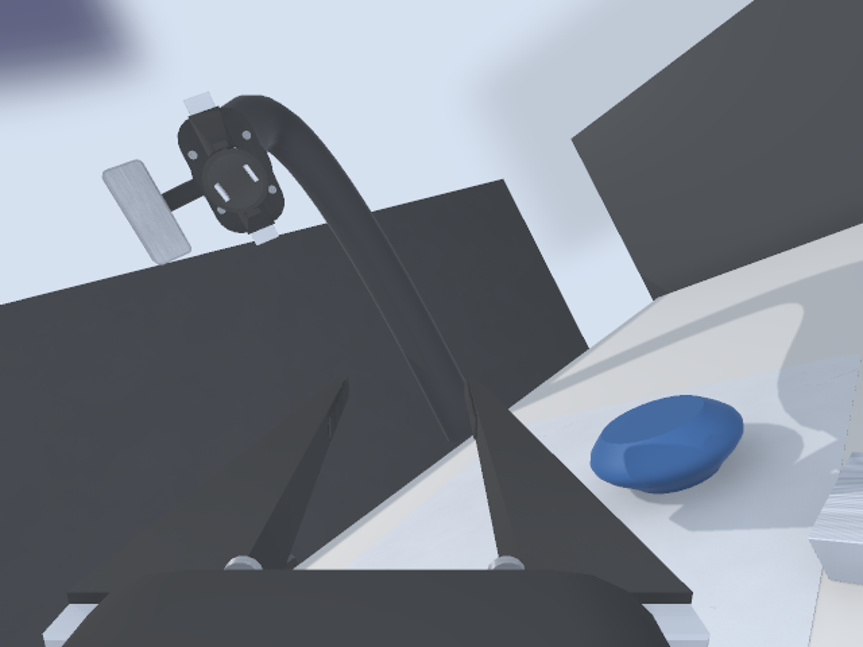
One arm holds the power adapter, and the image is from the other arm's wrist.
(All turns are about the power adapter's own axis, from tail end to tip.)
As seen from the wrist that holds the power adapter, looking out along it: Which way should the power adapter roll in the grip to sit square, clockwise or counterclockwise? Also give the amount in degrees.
12° counterclockwise
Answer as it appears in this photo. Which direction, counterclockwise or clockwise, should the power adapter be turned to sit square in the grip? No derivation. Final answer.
clockwise
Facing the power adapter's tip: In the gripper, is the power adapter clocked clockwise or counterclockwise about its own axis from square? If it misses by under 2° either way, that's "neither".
counterclockwise
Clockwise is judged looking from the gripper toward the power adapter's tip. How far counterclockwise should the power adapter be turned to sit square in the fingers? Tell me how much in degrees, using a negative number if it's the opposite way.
12
